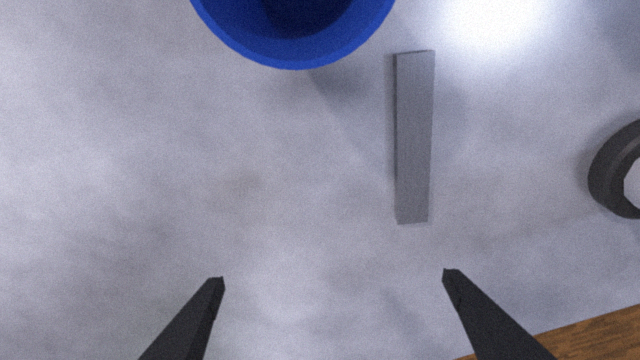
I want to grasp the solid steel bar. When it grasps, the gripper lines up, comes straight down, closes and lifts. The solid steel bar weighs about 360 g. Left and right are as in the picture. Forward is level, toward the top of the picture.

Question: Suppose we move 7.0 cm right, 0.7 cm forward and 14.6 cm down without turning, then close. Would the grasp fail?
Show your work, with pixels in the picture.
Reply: Open fingertips: (354, 144) and (466, 140)
Their height above the table: 0.4 cm
Way in: clear.
The fingers overlap it by 0.9 cm from their tips.
Width at the pads: 2.6 cm
Once gripped, the pads press on it about 5° from head-on.
Weight: about 360 g
Center of mass: (412, 145), 0.2 cm horizontally from the middle of where it's gripped
The pads can hold that.
Answer: No.

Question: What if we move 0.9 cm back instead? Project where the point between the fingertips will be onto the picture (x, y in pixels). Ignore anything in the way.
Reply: (332, 294)

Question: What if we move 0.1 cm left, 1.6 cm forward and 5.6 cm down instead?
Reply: (326, 184)

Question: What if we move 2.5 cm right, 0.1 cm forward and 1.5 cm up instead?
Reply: (403, 303)

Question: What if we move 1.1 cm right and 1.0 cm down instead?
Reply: (356, 262)
